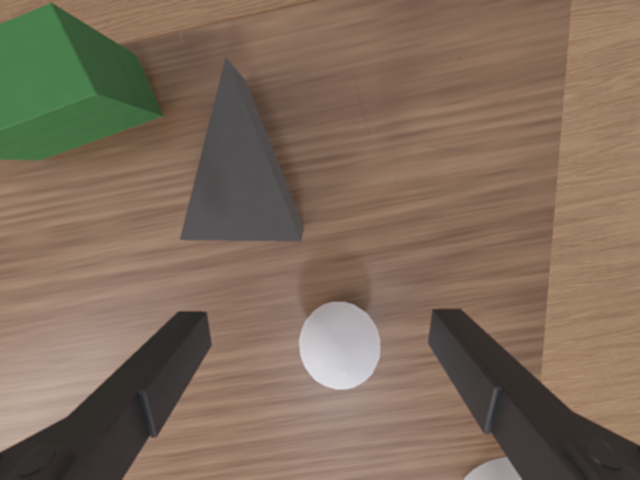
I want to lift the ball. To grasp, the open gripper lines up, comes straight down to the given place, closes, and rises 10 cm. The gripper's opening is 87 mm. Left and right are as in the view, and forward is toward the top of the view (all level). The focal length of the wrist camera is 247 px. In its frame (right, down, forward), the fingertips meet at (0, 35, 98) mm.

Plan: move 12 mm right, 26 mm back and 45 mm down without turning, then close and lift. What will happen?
It slips out of the fingers as they lift.

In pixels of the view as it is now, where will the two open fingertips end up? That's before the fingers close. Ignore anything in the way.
(266, 318) and (411, 317)
